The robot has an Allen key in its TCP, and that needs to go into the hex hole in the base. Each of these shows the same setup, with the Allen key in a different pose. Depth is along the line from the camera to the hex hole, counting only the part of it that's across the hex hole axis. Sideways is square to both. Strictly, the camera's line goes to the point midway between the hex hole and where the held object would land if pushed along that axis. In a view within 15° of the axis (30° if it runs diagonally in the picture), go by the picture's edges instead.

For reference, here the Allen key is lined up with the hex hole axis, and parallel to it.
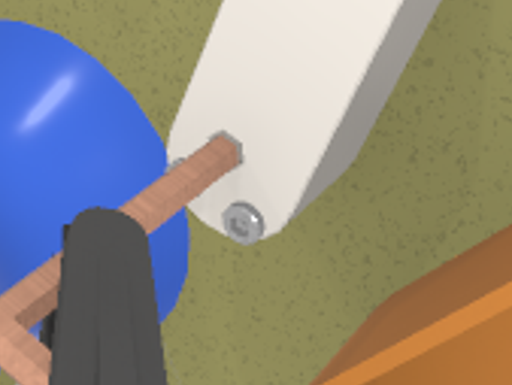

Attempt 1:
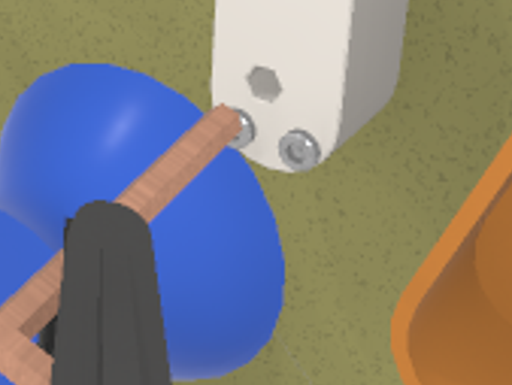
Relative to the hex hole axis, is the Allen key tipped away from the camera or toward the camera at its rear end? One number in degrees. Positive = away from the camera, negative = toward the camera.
+6
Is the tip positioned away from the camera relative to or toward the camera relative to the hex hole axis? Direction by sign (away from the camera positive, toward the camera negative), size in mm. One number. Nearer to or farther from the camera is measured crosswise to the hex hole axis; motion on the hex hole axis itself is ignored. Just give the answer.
-0.9

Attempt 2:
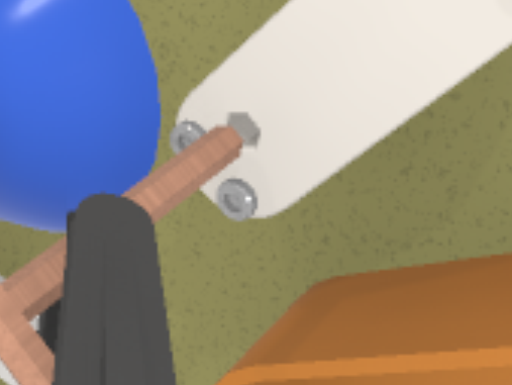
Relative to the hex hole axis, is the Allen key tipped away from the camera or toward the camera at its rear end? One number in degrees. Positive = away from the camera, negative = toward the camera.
0
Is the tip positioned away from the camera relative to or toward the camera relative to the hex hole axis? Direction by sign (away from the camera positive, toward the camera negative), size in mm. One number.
0.0
